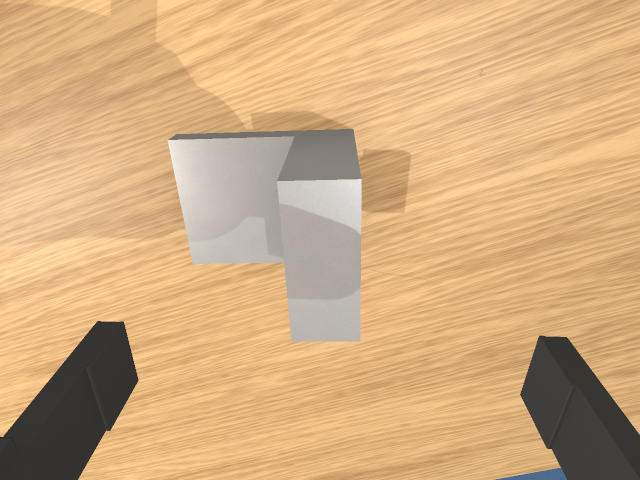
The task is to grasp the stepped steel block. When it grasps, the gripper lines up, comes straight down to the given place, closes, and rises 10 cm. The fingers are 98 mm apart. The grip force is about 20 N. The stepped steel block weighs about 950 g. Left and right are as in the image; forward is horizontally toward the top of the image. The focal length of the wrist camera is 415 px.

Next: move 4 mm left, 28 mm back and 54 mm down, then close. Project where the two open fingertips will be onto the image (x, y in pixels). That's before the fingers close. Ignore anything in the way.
(196, 310) and (445, 319)

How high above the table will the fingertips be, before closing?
44 mm

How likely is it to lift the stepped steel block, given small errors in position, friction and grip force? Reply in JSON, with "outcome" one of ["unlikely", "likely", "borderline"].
{"outcome": "borderline"}

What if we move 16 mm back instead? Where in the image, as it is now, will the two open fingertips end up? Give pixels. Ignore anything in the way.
(144, 398) and (514, 413)

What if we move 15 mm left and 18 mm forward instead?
(51, 288) and (479, 302)

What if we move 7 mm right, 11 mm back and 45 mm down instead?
(211, 288) and (487, 296)
